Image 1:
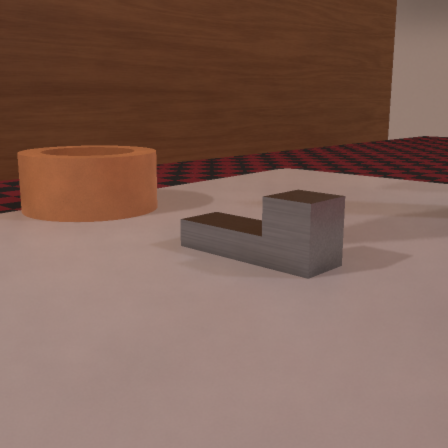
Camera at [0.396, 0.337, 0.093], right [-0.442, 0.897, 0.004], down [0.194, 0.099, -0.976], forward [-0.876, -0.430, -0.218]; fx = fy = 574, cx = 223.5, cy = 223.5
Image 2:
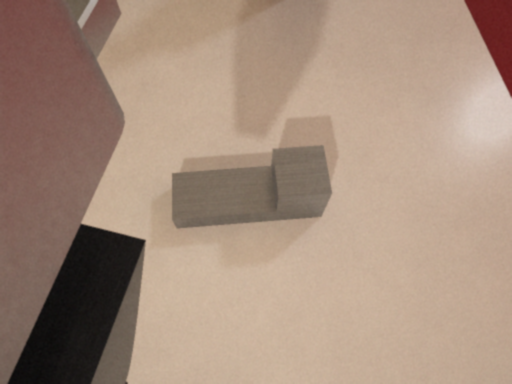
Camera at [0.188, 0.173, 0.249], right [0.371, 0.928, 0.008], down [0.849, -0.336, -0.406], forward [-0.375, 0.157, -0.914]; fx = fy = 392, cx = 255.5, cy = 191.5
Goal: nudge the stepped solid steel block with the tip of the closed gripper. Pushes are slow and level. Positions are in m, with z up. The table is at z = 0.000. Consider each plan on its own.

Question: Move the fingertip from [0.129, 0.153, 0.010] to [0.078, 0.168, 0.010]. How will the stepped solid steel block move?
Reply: It slides, and turns clockwise by about 20° (seen from above).

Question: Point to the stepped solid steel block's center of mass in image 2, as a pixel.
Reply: [262, 190]

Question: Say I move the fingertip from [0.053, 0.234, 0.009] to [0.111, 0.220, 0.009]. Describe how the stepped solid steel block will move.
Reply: It slides, and turns clockwise by about 40° (seen from above).

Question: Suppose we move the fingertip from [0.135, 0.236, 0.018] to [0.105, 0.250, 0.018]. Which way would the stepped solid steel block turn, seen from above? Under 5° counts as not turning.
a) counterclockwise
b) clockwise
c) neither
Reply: a
